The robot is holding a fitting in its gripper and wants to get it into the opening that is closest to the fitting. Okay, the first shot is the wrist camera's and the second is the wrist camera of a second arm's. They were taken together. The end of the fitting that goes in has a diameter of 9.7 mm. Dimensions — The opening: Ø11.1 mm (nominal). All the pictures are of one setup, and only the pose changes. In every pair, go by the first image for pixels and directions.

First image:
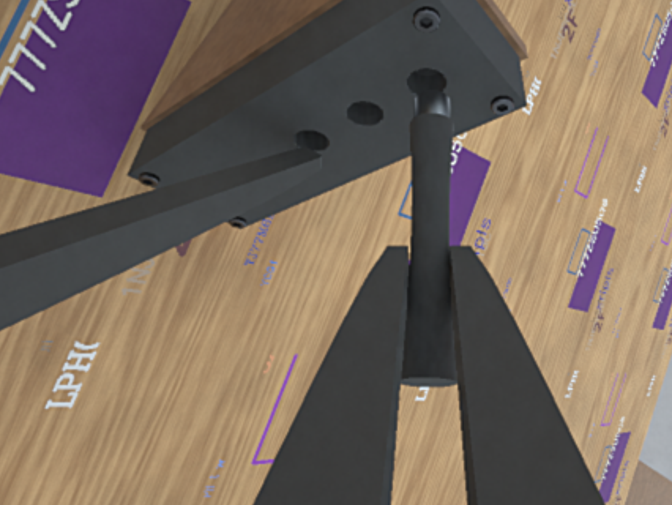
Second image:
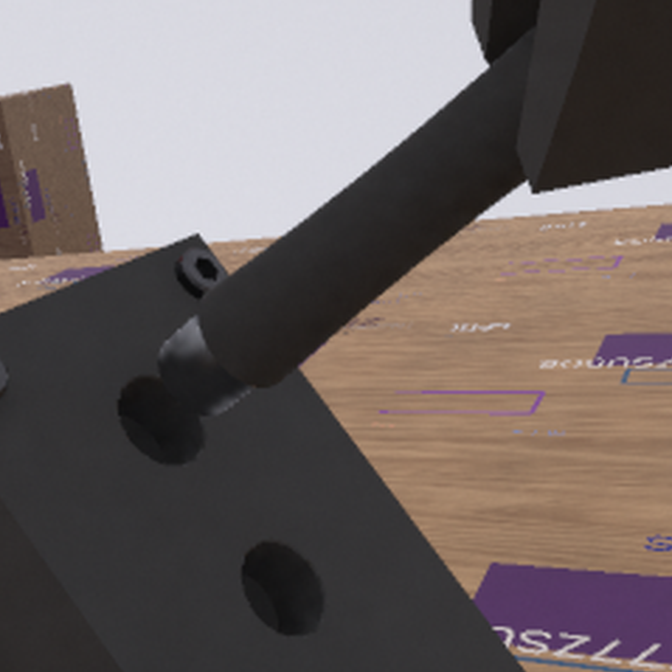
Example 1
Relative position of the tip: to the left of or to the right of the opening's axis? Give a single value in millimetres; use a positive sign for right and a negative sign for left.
2
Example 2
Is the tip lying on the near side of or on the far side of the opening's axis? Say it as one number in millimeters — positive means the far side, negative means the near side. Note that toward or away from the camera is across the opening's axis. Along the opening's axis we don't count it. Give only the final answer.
0
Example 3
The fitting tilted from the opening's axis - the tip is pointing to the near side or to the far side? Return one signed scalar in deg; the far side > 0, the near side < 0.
-4
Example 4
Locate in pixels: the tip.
[432, 100]
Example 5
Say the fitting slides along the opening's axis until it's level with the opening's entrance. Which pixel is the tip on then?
[432, 83]

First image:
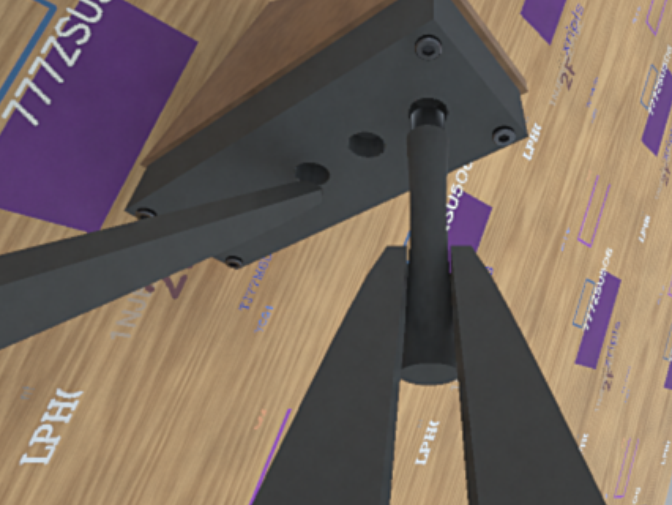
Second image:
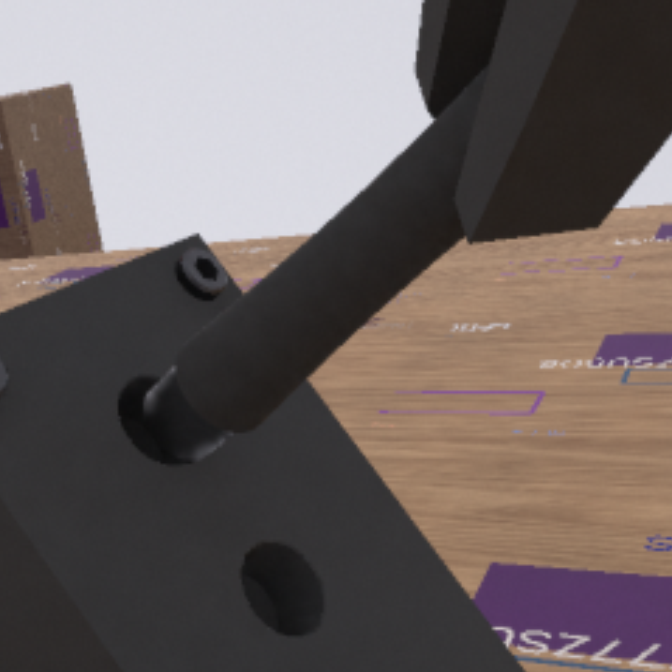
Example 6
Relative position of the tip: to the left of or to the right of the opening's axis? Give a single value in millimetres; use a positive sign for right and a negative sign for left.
0
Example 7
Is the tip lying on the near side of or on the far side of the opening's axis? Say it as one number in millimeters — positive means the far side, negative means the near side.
2
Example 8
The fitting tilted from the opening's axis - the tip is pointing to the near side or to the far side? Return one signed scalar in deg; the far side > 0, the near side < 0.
-1
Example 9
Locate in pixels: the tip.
[427, 118]
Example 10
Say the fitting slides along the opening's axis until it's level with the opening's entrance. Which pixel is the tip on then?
[427, 118]
